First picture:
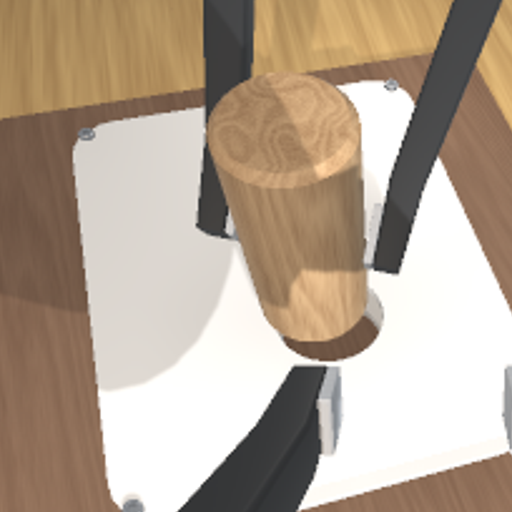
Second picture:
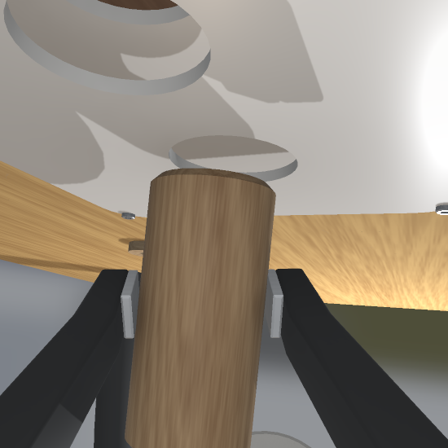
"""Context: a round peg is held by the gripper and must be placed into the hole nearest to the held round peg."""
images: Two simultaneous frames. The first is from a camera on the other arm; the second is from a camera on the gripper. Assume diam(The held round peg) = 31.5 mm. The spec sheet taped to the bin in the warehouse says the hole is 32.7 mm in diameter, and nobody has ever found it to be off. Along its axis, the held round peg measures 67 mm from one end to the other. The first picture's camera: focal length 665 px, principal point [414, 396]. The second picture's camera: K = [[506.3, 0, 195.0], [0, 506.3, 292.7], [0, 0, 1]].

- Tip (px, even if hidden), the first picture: [314, 298]
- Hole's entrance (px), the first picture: [329, 315]
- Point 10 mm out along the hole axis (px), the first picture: [327, 295]
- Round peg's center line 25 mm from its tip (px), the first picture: [305, 246]
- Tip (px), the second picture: [213, 182]
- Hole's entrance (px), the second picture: [232, 162]
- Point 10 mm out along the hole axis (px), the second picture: [228, 200]
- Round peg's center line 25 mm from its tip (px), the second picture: [203, 281]
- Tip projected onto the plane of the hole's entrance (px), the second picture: [216, 158]
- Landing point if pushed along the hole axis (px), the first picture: [316, 310]
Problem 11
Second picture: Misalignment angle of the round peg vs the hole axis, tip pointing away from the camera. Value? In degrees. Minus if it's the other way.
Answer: -5.1
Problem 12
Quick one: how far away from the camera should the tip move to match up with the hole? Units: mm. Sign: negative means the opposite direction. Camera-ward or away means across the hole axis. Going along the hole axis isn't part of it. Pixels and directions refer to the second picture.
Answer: 1.1
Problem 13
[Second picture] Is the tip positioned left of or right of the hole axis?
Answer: Left
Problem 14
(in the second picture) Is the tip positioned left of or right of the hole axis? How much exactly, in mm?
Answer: 4.2 mm left
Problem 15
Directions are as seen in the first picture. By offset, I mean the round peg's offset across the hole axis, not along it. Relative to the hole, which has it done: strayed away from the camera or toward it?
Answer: away
